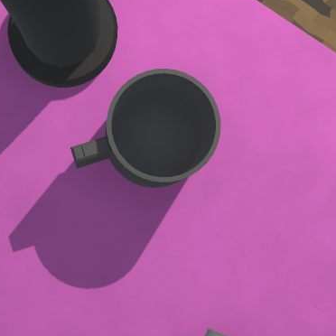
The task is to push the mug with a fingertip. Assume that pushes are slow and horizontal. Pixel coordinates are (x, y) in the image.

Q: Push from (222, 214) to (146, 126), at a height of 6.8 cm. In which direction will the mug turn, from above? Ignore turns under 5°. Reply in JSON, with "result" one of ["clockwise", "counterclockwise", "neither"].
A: {"result": "neither"}
